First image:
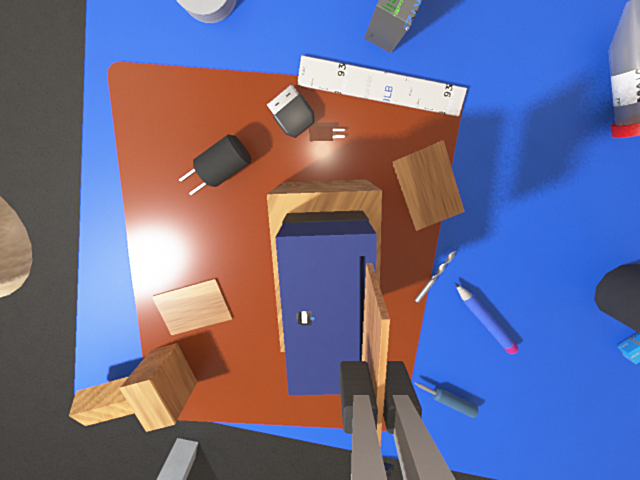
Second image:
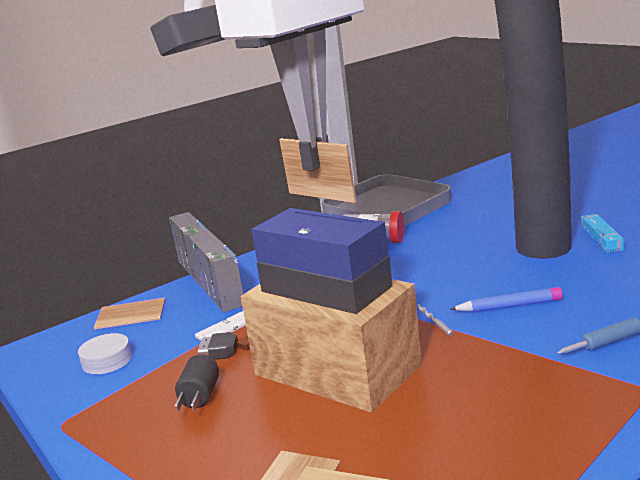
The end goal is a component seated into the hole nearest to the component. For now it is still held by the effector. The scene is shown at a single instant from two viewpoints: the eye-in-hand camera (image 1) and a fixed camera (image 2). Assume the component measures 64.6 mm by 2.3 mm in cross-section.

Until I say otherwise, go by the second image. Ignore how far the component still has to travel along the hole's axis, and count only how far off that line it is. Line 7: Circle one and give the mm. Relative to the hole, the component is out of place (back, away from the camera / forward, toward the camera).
Back, away from the camera, 1.5 mm
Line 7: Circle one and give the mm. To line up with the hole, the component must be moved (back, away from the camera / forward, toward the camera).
Forward, toward the camera, 1.5 mm
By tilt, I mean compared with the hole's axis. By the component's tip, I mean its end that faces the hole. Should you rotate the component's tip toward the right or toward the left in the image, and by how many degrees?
Toward the left, 2°
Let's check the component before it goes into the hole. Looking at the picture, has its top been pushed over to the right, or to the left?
Left
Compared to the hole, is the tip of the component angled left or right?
Right.
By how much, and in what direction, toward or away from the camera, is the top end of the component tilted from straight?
2° toward the camera
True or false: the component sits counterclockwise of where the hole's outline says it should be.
False.
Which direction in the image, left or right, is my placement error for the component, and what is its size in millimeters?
Left, 2.4 mm
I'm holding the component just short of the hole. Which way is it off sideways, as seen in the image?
Left.
